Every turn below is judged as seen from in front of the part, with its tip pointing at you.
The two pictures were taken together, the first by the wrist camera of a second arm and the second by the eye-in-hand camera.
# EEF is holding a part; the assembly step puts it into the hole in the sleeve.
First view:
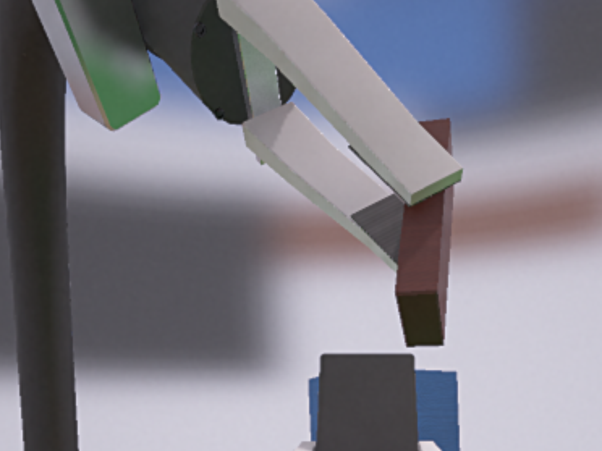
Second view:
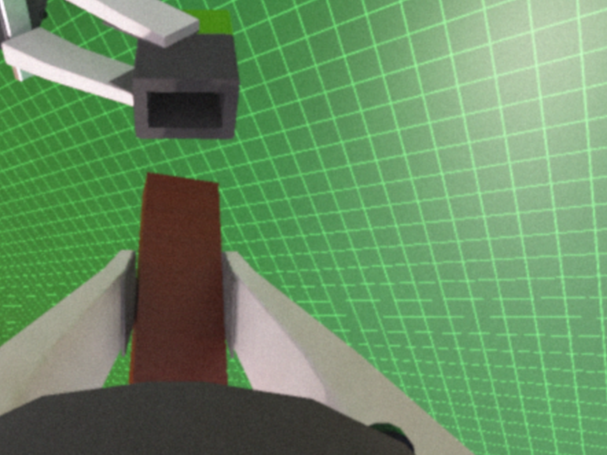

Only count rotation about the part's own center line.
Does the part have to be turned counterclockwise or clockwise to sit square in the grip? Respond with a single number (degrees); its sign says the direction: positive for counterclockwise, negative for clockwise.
-11
